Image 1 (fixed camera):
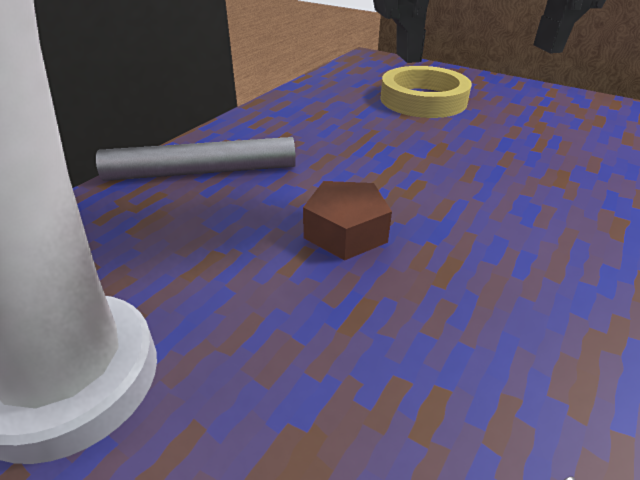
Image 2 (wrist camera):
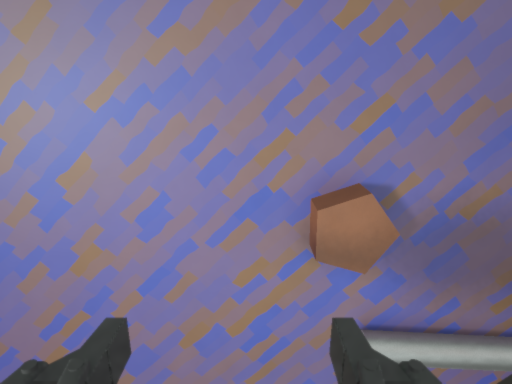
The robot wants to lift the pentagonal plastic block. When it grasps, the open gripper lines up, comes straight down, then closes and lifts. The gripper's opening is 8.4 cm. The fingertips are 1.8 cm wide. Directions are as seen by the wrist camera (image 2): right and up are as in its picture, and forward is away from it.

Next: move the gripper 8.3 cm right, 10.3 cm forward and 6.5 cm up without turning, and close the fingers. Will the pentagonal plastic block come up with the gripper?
No

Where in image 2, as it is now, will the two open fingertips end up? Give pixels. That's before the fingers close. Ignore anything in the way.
[297, 185] and [411, 185]

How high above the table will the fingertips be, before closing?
0.7 cm

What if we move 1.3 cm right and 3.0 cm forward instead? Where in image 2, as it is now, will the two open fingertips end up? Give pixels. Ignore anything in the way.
[177, 309] and [342, 309]

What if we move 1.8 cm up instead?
[129, 292] and [330, 292]

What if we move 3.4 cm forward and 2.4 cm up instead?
[155, 261] and [315, 261]

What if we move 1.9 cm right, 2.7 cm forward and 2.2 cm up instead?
[188, 266] and [355, 267]

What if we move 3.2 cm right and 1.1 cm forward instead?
[210, 325] and [396, 325]

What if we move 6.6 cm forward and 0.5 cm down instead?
[171, 295] and [306, 295]

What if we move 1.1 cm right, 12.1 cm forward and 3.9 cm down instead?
[203, 316] and [309, 317]
